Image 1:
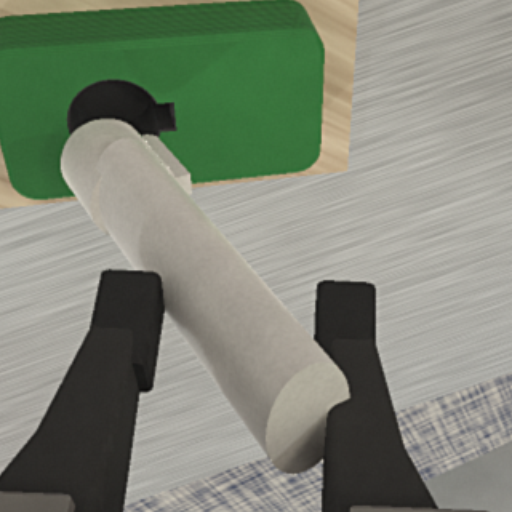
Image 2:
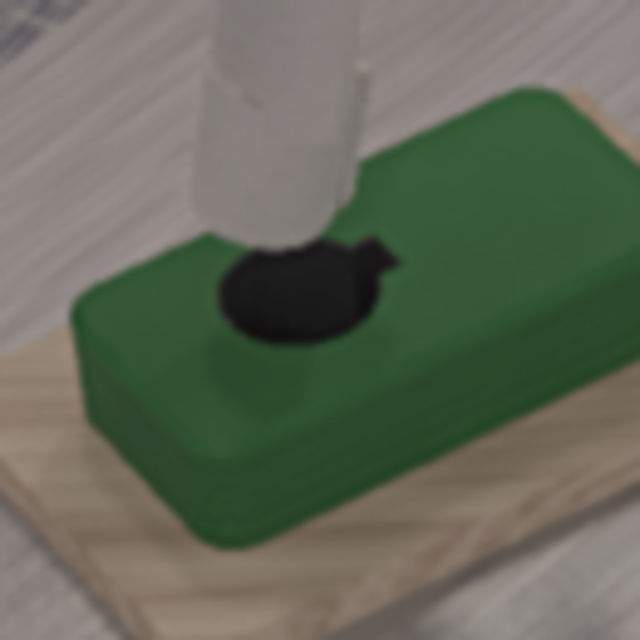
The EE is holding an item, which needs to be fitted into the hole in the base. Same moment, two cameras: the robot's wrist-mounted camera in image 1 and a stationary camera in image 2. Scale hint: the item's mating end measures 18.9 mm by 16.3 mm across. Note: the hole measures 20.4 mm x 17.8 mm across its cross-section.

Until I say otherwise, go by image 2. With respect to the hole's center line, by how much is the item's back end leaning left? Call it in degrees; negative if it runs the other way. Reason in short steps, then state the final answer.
Leading end at (257, 213)
20 mm back along its center line: (283, 47)
If it were straight, that would be at (238, 65)
The difference has a component of 46.6 px right
At about 9.41 px/mm, that's 46.6 / 9.41 = 5.0 mm
Its back end leans asin(5.0 / 20) = 14° that way, so its leading end points left
So: -14
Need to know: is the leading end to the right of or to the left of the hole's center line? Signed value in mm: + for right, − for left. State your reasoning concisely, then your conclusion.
Leading end at (257, 213), hole at (299, 291)
Gap along the axis ≈ 12.4 mm
Pushed straight in, it lands at (268, 301)
Its miss has a component of 31.7 px left
Scale that way ≈ 9.06 px/mm
Offset = 31.7 / 9.06 = 3.5 mm
So: -3.5
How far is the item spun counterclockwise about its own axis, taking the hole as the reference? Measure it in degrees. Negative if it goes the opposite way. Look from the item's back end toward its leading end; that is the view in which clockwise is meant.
-1
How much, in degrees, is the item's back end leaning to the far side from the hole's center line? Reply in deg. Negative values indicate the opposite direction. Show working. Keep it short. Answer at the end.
If it were straight, the item would be seen about 50° from end-on
It's seen about 61° from end-on
Its back end leans 61 - 50 = 11° to the far side, so its leading end points to the near side
So: 11
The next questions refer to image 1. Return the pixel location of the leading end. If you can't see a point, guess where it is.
(100, 155)
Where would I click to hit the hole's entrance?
(115, 122)
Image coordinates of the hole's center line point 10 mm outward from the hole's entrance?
(119, 149)
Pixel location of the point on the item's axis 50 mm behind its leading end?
(218, 306)
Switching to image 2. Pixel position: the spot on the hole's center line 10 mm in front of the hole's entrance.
(290, 220)
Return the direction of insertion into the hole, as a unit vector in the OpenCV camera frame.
[0.04, 0.61, 0.79]
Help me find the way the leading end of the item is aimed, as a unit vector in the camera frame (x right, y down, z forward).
[-0.18, 0.75, 0.64]
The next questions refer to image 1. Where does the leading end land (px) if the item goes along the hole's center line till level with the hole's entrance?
(96, 120)
